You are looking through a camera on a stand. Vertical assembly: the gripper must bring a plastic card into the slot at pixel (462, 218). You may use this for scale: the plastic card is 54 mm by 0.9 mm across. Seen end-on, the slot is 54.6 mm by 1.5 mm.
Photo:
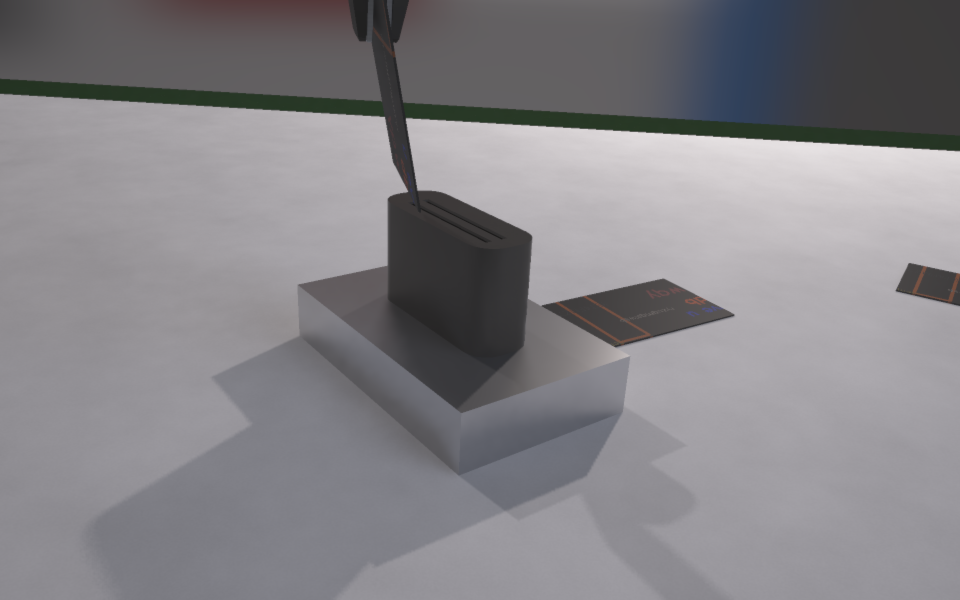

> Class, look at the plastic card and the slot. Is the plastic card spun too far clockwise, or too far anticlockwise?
clockwise
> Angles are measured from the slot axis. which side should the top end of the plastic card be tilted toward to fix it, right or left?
right
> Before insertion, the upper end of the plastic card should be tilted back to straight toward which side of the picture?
Right
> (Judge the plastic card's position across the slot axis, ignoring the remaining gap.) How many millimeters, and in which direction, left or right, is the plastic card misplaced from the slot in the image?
22.9 mm, left
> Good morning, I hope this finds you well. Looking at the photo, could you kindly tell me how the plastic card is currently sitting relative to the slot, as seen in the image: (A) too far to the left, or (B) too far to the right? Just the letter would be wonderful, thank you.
A
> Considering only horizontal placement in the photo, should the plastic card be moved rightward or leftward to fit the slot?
It should be moved rightward.
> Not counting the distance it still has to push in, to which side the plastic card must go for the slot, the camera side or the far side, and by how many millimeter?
To the far side, 7.0 mm.
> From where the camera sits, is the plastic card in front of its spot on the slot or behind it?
in front
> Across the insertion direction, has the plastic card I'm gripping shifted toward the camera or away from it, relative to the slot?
It has shifted toward the camera.
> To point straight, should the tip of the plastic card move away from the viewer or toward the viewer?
toward
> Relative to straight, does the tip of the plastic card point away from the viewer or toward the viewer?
away
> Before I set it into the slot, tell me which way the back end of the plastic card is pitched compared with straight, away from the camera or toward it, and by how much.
Toward the camera by 7°
